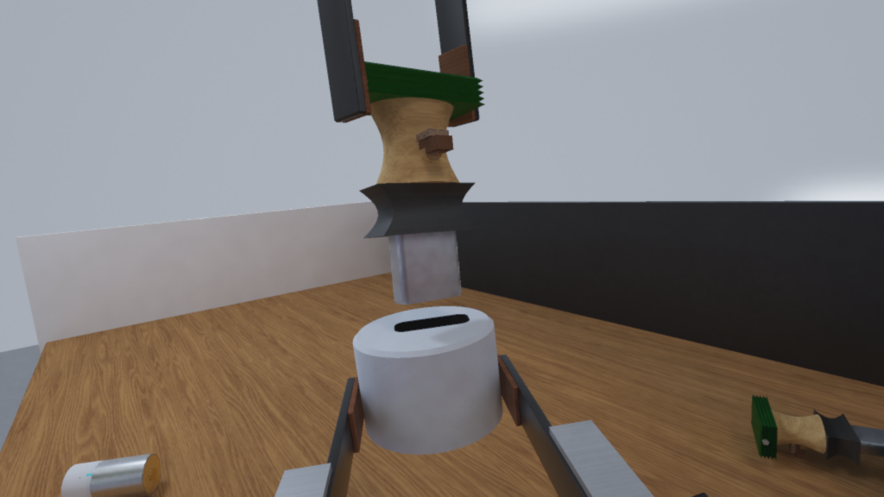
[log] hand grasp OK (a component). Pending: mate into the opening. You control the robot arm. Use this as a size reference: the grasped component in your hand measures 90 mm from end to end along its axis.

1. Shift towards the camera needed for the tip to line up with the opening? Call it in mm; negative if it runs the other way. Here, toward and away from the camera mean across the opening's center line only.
-7.2
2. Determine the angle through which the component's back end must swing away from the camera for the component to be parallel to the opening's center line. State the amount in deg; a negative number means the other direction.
-7.8
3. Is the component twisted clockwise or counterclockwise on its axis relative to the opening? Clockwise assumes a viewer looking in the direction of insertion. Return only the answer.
counterclockwise
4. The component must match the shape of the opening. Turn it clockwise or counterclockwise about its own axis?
clockwise
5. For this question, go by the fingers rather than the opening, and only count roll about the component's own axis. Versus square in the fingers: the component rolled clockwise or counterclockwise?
clockwise
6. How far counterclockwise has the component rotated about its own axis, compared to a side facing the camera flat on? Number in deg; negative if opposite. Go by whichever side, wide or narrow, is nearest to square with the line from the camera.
30.7
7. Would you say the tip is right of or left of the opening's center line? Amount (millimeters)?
0.0 mm
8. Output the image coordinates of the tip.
[428, 299]
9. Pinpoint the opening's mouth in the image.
[431, 322]
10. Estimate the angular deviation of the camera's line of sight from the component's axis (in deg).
83.2
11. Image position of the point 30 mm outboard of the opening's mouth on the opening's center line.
[423, 254]
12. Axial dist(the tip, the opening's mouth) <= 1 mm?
no
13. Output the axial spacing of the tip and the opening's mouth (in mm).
12.3
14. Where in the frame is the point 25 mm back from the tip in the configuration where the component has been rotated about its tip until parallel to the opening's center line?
[421, 239]
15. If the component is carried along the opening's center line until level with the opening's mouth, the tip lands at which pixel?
[432, 327]
